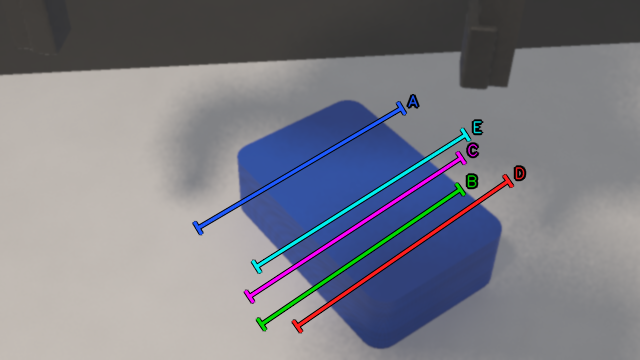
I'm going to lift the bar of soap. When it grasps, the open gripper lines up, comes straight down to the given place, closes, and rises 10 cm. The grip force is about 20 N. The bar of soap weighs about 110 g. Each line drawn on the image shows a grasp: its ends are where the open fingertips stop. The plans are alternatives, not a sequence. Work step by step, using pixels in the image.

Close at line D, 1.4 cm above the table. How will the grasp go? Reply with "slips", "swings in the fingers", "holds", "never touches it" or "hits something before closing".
Open fingertips: [297, 326] and [508, 181]
Way in: clear.
The fingers overlap it by 1.2 cm from their tips.
Width at the pads: 5.8 cm
Once gripped, the pads press on it head-on.
Weight: about 110 g
Center of mass: [363, 214], 2.4 cm horizontally from the middle of where it's gripped
The pads can hold that.
Answer: holds

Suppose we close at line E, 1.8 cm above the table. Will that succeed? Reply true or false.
Open fingertips: [256, 266] and [465, 134]
Way in: clear.
The fingers overlap it by 0.8 cm from their tips.
Width at the pads: 5.8 cm
Once gripped, the pads press on it head-on.
Weight: about 110 g
Center of mass: [363, 214], 0.3 cm horizontally from the middle of where it's gripped
The pads can hold that.
Answer: true
